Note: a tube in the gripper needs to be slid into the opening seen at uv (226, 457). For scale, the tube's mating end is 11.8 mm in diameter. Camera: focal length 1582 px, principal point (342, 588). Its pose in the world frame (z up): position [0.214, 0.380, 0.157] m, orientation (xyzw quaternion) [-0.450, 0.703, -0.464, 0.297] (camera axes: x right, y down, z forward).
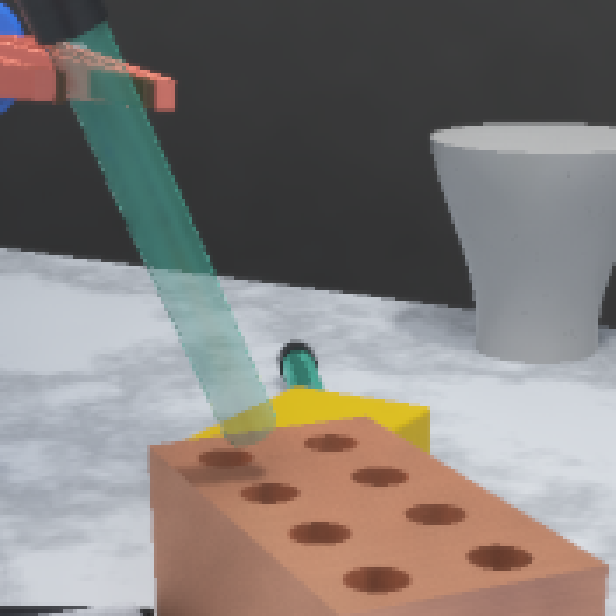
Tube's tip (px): (252, 430)
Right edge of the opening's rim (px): (254, 457)
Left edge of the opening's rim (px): (198, 458)
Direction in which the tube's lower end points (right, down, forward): [0.33, 0.74, 0.58]
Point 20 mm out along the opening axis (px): (223, 369)

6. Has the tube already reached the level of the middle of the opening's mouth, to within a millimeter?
No
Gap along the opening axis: 9 mm
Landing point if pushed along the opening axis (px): (253, 472)

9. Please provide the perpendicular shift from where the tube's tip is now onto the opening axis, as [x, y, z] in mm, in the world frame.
[11.5, 1.9, 0.0]

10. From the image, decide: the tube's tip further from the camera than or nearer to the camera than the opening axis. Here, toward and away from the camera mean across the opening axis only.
Nearer

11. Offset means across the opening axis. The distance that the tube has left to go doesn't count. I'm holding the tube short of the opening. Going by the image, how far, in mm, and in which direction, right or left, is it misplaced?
6 mm, right

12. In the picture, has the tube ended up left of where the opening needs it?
No

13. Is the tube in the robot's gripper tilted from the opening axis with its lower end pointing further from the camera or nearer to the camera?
Further

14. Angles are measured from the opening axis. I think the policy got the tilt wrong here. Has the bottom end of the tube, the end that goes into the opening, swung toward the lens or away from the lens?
away

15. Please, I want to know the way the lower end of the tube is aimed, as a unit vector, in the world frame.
[0.09, -0.40, -0.91]

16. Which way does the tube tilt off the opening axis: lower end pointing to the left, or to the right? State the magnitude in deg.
Right, 20.0°

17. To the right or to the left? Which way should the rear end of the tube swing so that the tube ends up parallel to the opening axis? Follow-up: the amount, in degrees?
Right, 20.0°

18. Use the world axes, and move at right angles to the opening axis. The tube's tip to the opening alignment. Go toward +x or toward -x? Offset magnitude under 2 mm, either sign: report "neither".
+x
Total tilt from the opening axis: 24.0°
